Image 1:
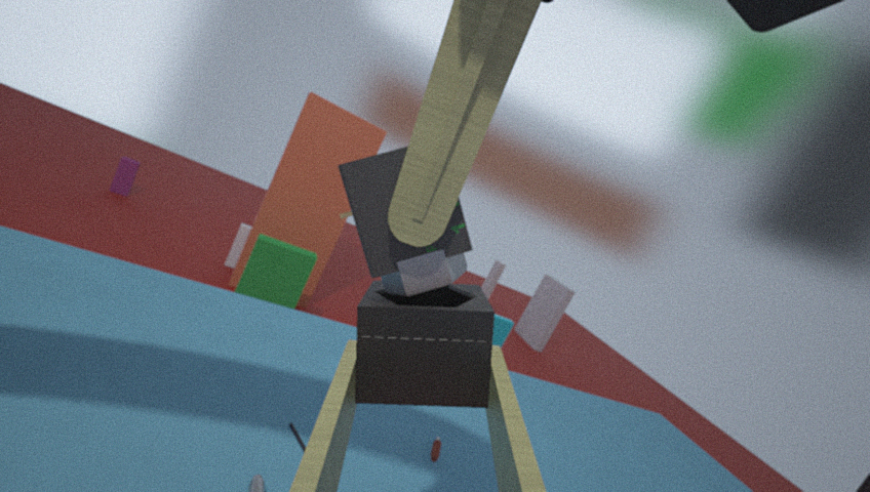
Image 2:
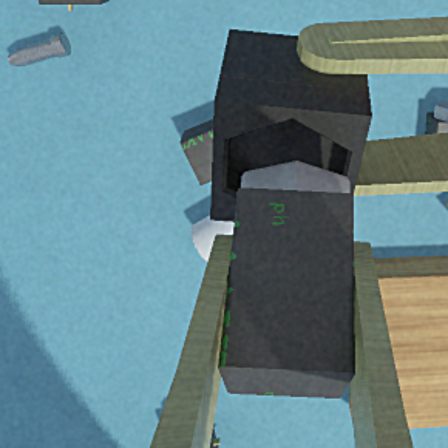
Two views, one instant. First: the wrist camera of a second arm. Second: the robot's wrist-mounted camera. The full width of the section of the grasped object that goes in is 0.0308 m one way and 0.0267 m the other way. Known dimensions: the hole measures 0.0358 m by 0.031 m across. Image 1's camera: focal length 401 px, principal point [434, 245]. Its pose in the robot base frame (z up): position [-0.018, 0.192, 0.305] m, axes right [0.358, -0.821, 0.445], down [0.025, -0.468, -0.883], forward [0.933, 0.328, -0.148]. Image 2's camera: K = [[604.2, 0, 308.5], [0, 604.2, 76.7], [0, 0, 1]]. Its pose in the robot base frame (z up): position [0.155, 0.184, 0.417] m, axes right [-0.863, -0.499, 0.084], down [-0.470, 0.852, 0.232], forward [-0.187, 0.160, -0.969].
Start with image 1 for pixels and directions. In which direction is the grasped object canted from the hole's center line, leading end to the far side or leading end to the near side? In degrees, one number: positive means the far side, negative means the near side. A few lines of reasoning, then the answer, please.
If it were straight, the grasped object would be seen about 78° from end-on
It's seen about 78° from end-on
Its rear end leans 78 - 78 = 0°
=> 0

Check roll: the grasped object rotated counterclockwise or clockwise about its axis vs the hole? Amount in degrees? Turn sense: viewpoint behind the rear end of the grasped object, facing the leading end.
counterclockwise, 4 degrees

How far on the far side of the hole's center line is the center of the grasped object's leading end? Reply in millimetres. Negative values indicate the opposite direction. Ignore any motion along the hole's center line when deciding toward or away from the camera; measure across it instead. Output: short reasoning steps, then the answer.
Image 1: leading end at [427, 281], hole at [426, 294]
Image 2: leading end at [295, 187], hole at [285, 171]
Let g be the gap along the axis, d the offset away from image 1's camera, and s the offset to the right in image 1
s ≈ 0.1 mm
In image 1 it looks 4.3 mm out along the axis: 0.97 g + 0.24 d = 4.3
In image 2 it looks 2.8 mm across the axis (right is positive): -1.0 d + 0.07 s = 2.8
Solving: g = 5.1 mm, d = -2.8 mm
=> -2.8

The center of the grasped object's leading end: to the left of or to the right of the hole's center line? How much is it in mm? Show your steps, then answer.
Leading end at [427, 281], hole at [426, 294]
Gap along the axis ≈ 5.2 mm
Pushed straight in, it lands at [426, 295]
Its miss has a component of 0.3 px right
Scale that way ≈ 2.75 px/mm
Offset = 0.3 / 2.75 = 0.1 mm
=> right, 0.1 mm

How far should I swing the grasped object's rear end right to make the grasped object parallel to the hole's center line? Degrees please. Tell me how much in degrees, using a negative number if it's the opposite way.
18

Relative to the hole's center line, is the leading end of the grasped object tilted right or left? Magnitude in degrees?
right, 18 degrees
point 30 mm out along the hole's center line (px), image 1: [430, 212]
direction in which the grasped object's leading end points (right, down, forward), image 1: [0.26, 0.96, 0.14]
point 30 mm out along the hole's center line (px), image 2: [280, 268]
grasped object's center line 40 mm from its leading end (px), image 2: [286, 354]
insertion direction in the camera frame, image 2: [0.01, -0.60, 0.80]
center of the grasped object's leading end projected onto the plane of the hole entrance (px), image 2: [295, 172]
